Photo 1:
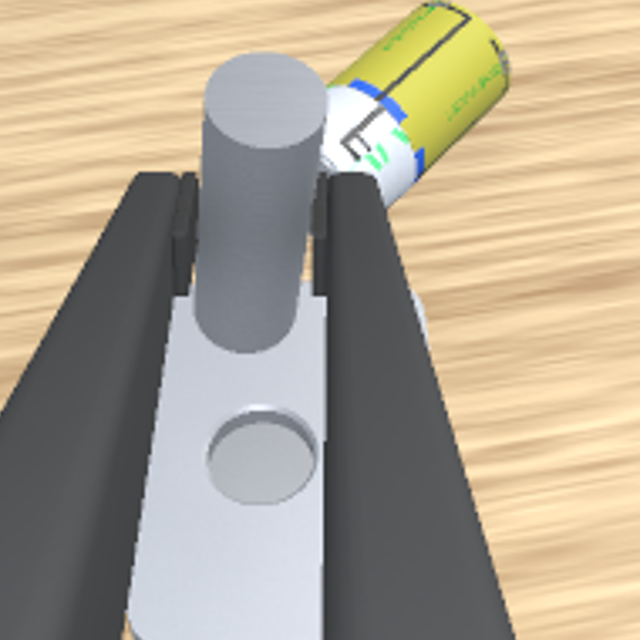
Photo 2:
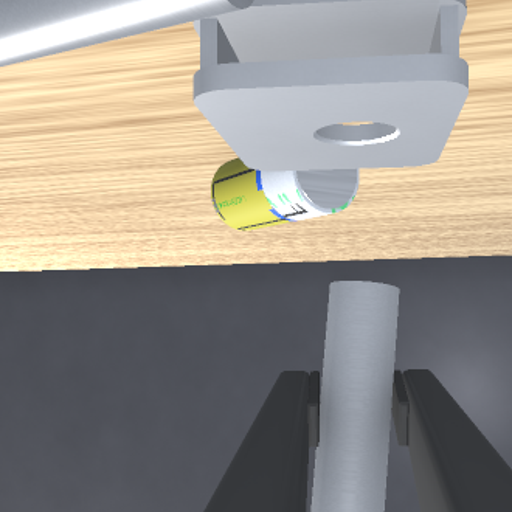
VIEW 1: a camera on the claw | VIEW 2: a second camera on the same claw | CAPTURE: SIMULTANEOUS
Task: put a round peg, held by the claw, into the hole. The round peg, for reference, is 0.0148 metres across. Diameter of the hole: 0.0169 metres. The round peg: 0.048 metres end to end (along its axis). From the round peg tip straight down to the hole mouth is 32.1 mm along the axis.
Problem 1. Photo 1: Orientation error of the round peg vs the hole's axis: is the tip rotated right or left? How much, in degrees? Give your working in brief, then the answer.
Tip at (245, 308)
30 mm back along its center line: (257, 186)
If it were straight, that would be at (235, 165)
The difference has a component of 20.4 px right
At about 7.77 px/mm, that's 20.4 / 7.77 = 2.6 mm
Its back end leans asin(2.6 / 30) = 5° that way, so its tip points left
Answer: left, 5°
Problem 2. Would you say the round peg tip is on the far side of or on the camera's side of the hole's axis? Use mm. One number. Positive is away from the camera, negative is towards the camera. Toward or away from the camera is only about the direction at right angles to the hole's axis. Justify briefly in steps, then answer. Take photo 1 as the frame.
Photo 1: tip at (245, 308), hole at (260, 453)
Photo 2: tip at (364, 286), hole at (356, 134)
Let g be the gap along the axis, d the offset away from photo 1's camera, and s the offset to the right in photo 1
s ≈ -1.0 mm
In photo 1 it looks 20.3 mm out along the axis: 0.53 g + 0.85 d = 20.3
In photo 2 it looks 32.0 mm out along the axis: 0.97 g + 0.26 d + 0.01 s = 32.0
Solving: g = 31.9 mm, d = 4.0 mm
Answer: 4.0
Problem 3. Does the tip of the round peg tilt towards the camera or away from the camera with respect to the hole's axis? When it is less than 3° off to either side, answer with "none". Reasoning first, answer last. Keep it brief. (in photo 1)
Tip at (245, 308)
30 mm back along its center line: (257, 186)
If it were straight, that would be at (235, 165)
The difference has a component of 20.5 px towards the camera
At about 5.72 px/mm, that's 20.5 / 5.72 = 3.6 mm
Its back end leans asin(3.6 / 30) = 7° that way, so its tip points away from the camera
Answer: away
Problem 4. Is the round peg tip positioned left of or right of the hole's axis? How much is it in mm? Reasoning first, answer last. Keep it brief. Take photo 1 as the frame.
Tip at (245, 308), hole at (260, 453)
Gap along the axis ≈ 32.1 mm
Pushed straight in, it lands at (253, 432)
Its miss has a component of 6.1 px left
Scale that way ≈ 6.34 px/mm
Offset = 6.1 / 6.34 = 1.0 mm
Answer: left, 1.0 mm
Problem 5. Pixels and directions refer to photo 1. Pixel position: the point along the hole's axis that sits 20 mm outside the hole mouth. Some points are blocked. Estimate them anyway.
(256, 379)
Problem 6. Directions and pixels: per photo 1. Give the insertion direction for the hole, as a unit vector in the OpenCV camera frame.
[0.01, 0.73, 0.68]
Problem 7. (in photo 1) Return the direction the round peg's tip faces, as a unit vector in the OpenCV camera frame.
[-0.08, 0.65, 0.76]
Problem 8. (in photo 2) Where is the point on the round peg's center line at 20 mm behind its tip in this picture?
(357, 381)
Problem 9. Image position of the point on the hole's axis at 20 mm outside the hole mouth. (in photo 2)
(358, 228)
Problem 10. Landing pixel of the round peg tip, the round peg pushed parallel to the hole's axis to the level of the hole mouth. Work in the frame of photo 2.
(361, 138)
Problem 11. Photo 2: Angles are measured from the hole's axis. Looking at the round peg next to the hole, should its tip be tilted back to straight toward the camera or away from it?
Its tip should be tilted back toward the camera.
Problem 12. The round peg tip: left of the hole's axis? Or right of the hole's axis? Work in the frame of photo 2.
right
